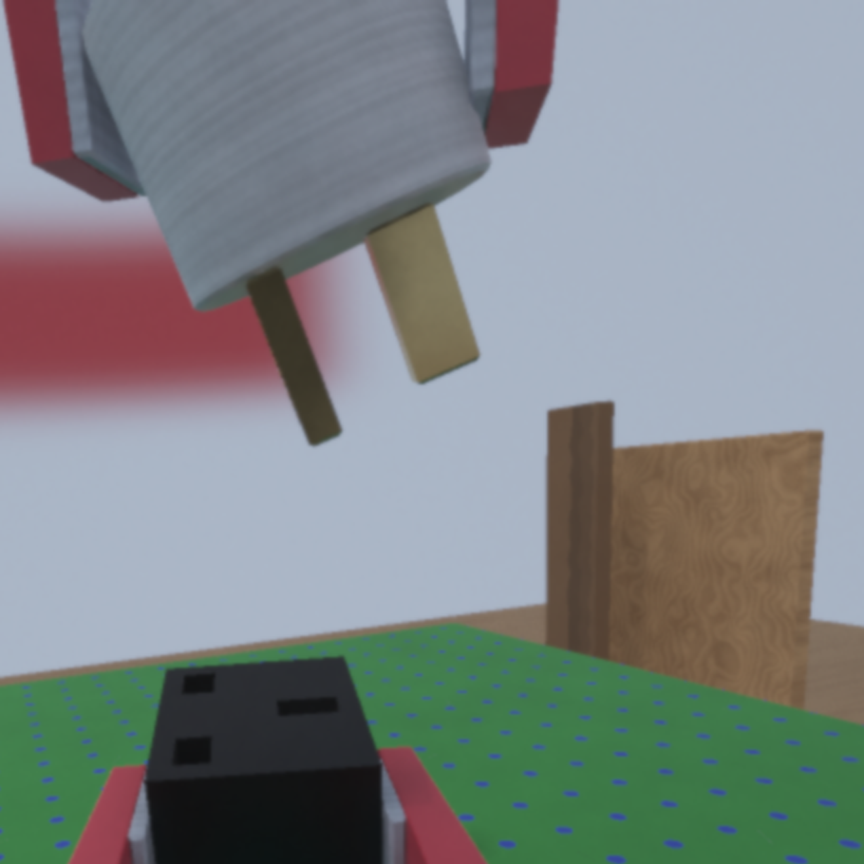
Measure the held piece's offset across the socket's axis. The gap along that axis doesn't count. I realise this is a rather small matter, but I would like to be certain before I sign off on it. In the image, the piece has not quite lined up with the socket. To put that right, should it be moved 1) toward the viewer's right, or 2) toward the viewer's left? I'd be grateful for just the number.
2
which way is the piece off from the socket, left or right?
right
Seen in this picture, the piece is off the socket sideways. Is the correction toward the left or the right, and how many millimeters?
Toward the left, 19 mm
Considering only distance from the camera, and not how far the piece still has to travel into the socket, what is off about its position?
It is too close to the camera
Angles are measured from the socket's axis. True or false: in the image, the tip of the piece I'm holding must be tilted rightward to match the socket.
False
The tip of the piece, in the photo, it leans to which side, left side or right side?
right
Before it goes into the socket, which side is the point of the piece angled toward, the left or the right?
It's angled toward the right.
